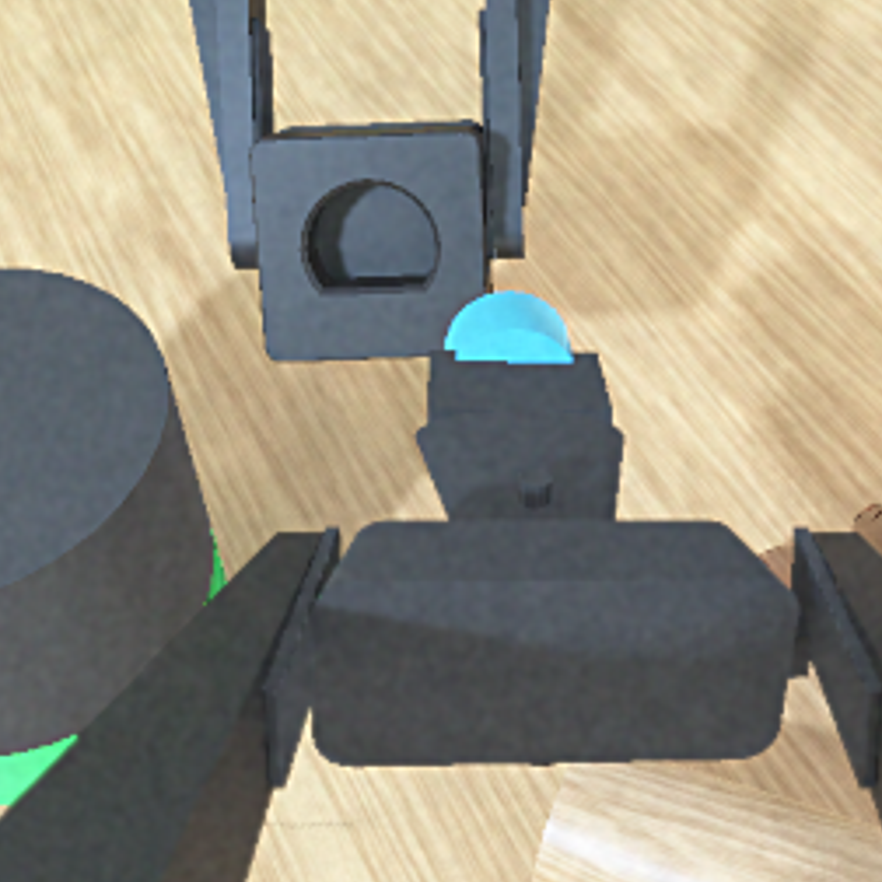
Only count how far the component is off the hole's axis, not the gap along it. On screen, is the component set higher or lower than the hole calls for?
lower
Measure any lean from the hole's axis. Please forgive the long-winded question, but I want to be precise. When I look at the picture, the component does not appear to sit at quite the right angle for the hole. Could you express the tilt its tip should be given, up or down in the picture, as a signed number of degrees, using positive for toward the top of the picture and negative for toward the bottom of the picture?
-12.6°
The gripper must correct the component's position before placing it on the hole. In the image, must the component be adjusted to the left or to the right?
To the left
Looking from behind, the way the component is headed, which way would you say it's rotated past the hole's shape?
Clockwise.
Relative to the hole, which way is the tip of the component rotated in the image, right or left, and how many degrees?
Left, 4.8 degrees
